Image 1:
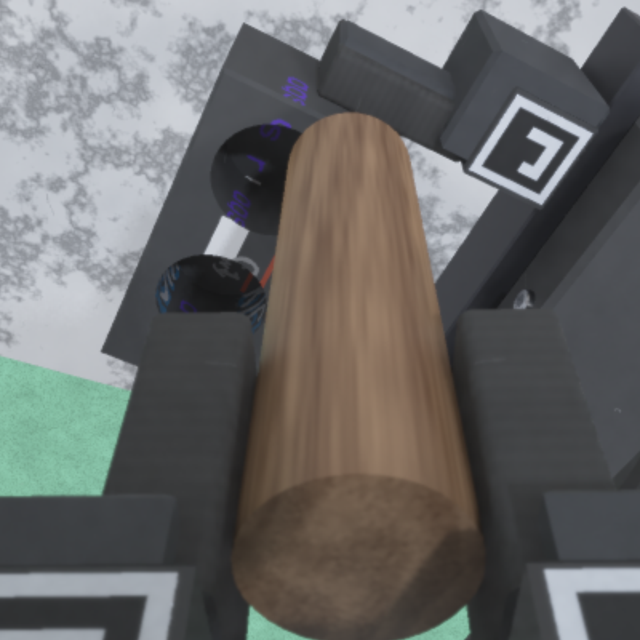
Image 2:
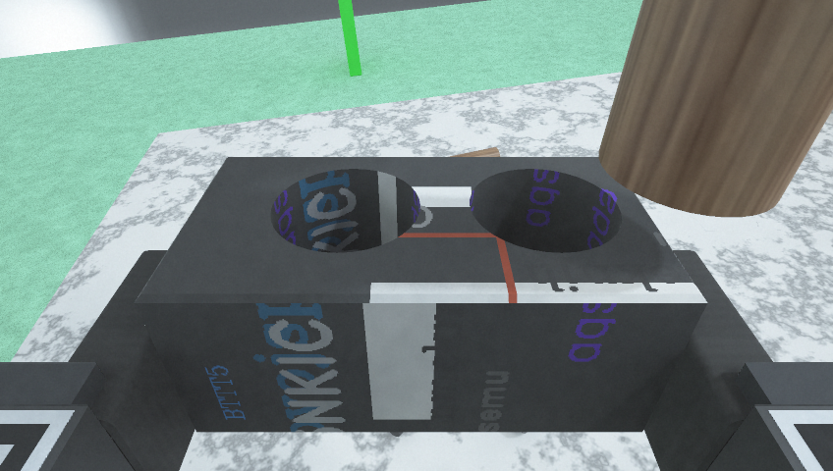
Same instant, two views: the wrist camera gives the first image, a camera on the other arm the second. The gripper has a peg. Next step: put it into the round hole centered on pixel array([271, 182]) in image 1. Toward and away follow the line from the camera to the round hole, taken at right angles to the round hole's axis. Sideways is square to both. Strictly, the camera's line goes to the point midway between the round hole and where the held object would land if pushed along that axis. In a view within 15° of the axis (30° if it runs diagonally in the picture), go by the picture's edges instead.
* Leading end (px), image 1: (349, 172)
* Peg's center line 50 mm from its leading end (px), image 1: (354, 371)
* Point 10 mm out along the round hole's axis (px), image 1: (265, 209)
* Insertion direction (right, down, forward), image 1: [0.02, -0.54, 0.84]
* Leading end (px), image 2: (684, 168)
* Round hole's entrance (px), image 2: (543, 205)
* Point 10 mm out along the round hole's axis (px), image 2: (556, 141)
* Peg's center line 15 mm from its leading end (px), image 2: (743, 30)
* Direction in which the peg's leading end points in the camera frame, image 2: [-0.03, 0.79, 0.61]
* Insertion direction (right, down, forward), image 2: [0.00, 0.80, 0.60]
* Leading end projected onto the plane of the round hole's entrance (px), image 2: (656, 244)
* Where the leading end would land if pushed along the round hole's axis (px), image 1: (350, 143)
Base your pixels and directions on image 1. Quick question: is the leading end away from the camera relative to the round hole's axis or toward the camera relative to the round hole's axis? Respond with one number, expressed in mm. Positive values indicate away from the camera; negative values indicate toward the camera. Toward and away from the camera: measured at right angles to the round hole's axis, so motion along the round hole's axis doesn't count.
-8.9
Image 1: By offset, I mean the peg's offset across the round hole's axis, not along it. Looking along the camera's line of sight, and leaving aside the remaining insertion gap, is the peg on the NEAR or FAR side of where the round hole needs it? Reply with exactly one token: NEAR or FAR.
NEAR
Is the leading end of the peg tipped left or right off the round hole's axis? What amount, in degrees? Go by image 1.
Left, 1 deg
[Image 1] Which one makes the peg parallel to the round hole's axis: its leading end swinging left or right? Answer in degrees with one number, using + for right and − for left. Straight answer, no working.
1
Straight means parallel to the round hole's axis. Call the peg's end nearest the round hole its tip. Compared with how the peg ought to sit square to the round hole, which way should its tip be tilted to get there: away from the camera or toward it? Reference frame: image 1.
Toward it
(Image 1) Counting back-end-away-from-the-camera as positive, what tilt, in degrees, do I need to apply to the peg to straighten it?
2 degrees
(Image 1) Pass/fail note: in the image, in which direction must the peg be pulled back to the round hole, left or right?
Left
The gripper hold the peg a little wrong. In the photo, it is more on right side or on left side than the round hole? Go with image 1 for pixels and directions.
Right side
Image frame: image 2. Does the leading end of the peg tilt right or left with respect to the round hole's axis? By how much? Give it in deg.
Left, 2 deg
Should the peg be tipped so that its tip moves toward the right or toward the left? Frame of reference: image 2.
Its tip should move toward the right.
